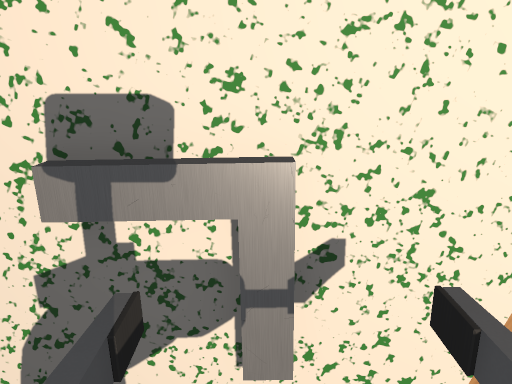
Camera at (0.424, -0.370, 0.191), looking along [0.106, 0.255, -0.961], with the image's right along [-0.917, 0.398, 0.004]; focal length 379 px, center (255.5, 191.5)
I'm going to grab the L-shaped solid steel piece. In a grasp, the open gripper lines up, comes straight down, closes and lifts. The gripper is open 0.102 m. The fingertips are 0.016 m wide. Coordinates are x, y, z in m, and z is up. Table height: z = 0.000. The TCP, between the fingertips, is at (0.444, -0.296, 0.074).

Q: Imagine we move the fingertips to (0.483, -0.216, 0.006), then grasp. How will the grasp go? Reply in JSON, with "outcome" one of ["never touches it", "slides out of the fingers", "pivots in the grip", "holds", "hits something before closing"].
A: {"outcome": "pivots in the grip"}

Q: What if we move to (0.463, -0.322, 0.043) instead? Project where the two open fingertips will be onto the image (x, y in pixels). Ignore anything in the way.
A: (93, 234) and (336, 229)

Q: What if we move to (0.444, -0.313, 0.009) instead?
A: (163, 209) and (364, 206)
